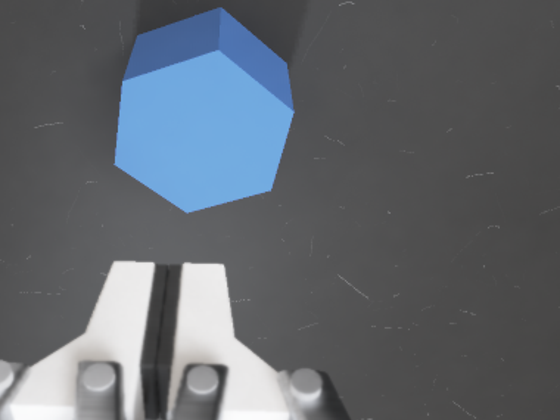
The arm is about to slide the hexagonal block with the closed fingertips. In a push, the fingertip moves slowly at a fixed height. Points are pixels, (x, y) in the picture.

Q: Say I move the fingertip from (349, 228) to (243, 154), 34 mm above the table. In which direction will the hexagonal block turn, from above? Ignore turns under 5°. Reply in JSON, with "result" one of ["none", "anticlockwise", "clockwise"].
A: {"result": "none"}
